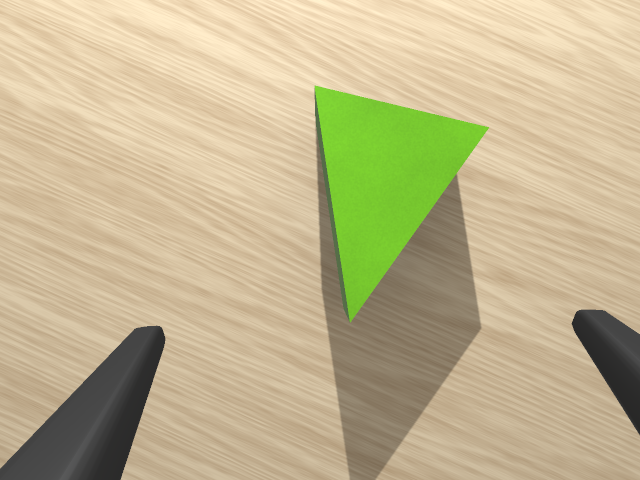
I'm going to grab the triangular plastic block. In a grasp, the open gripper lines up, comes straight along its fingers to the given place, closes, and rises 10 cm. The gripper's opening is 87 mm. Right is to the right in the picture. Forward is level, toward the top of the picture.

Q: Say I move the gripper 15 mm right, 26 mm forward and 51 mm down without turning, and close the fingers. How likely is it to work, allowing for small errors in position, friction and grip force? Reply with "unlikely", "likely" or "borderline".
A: unlikely
